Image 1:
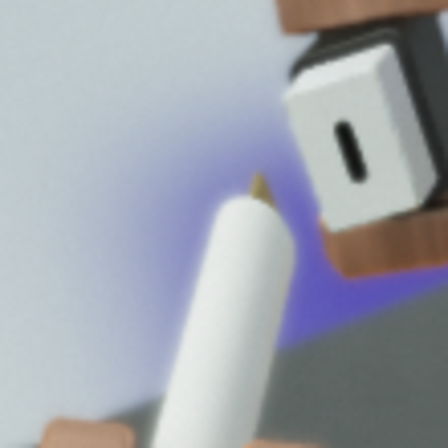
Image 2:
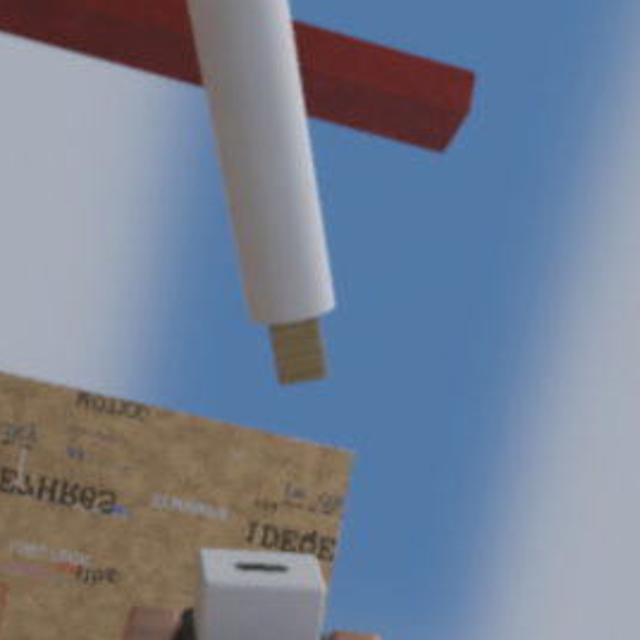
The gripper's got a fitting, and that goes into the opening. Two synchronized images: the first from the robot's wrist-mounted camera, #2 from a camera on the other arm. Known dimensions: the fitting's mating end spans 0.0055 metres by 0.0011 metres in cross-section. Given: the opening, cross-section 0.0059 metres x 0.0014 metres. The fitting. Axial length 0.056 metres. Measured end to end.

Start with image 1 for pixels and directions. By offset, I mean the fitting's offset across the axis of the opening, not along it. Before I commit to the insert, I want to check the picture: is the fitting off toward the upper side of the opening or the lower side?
It's off toward the upper side in the picture.
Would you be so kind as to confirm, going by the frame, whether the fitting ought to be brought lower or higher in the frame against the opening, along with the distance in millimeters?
Lower, 2.1 mm
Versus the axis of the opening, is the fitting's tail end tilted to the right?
Yes
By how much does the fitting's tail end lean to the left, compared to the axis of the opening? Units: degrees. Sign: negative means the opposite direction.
-6
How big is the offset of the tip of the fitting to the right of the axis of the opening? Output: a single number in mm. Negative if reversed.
-2.8
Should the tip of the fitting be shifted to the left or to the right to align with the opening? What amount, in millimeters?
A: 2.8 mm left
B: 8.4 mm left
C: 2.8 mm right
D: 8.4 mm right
C
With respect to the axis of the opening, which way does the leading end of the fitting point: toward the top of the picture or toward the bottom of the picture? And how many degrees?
Up, 15°
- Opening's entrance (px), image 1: (351, 152)
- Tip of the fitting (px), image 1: (267, 195)
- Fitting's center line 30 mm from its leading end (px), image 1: (214, 401)
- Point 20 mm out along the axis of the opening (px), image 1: (302, 214)
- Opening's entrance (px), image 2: (261, 567)
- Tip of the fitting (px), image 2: (303, 380)
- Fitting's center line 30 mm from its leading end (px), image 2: (251, 81)
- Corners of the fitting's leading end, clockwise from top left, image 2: (279, 383), (327, 374), (328, 378), (280, 386)
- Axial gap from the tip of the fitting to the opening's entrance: 21.9 mm
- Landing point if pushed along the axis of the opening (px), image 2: (283, 562)
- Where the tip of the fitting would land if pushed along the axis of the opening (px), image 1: (323, 128)
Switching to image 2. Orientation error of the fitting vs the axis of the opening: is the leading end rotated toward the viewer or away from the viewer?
Away
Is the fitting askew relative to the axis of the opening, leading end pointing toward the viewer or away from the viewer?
Away
